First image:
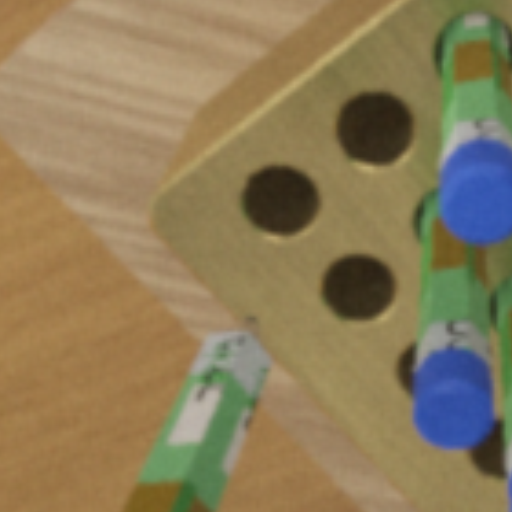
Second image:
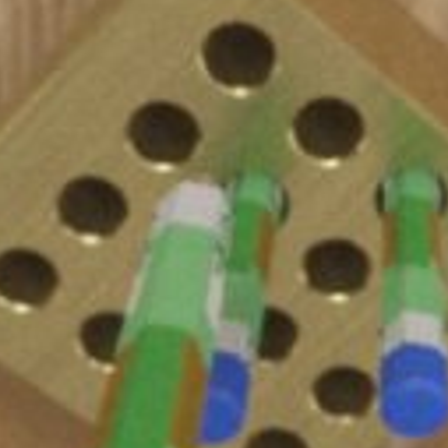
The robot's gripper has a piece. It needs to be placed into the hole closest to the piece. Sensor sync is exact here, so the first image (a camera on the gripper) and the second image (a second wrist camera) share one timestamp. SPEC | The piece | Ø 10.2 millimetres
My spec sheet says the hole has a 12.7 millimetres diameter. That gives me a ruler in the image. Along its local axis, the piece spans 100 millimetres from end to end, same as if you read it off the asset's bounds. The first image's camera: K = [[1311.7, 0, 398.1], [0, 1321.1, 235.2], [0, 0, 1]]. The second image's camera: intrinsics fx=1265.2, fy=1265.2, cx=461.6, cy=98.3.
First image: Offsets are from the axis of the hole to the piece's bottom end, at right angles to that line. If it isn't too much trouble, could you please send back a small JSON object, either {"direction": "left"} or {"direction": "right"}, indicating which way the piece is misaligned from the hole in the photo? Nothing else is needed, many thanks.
{"direction": "right"}
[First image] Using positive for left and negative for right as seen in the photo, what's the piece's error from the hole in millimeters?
-0.9 mm
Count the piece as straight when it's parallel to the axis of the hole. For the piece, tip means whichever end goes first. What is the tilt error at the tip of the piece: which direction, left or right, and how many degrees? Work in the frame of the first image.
Right, 3°
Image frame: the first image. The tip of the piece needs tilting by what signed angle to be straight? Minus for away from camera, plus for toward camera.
+2°
